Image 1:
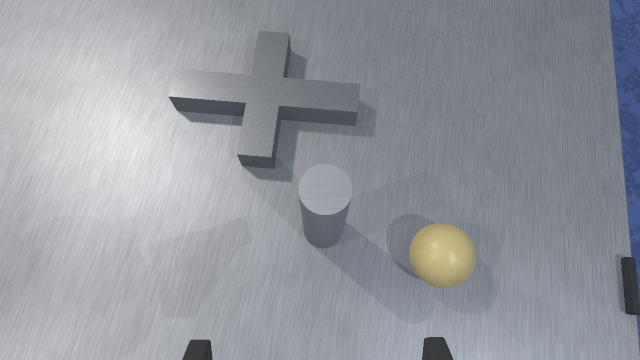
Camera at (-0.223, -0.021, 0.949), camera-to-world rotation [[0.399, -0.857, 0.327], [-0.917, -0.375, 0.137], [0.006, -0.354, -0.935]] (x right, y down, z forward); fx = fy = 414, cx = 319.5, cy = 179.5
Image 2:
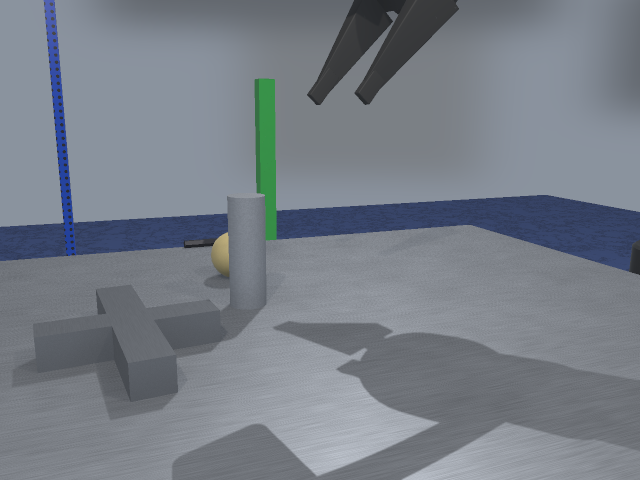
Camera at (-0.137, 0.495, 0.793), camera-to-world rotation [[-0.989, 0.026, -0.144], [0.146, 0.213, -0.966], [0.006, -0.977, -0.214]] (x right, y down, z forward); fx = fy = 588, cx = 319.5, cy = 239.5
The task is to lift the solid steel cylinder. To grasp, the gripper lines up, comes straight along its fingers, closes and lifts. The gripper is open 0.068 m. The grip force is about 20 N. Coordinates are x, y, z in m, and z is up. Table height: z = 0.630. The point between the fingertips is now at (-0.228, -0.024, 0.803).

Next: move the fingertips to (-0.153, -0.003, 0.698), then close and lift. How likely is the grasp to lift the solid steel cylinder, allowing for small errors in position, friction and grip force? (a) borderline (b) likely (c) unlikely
a

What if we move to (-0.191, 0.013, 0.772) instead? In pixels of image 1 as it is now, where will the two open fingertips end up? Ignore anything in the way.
(196, 233) and (352, 232)

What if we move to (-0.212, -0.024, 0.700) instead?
(268, 321) and (388, 320)

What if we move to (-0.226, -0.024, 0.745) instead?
(244, 347) and (393, 346)

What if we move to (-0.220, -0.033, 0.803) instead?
(250, 344) and (456, 342)
